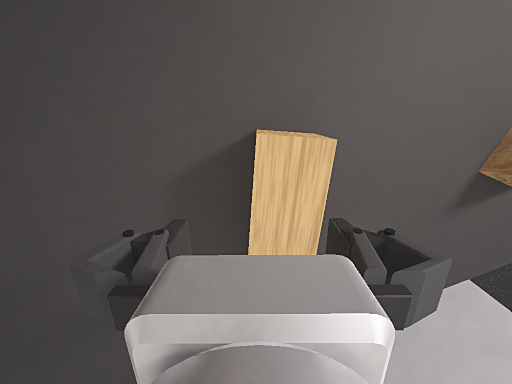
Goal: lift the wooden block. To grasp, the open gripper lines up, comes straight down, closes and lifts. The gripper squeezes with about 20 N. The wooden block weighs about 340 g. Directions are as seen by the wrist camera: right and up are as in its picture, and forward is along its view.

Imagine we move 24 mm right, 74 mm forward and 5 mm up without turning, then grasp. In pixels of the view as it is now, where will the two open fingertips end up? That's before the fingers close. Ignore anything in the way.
(239, 215) and (326, 214)

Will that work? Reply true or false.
true

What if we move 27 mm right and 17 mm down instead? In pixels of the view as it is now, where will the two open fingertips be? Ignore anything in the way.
(236, 266) and (374, 265)

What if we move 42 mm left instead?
(118, 237) and (254, 236)

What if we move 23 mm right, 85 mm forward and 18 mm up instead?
(239, 200) and (322, 200)

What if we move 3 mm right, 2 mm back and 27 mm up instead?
(194, 190) and (333, 189)

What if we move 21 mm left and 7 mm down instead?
(153, 248) and (290, 247)

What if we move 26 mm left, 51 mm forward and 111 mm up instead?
(176, 88) and (274, 87)

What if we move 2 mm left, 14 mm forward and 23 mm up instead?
(193, 197) and (316, 196)

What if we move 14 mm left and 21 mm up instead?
(165, 201) and (302, 200)
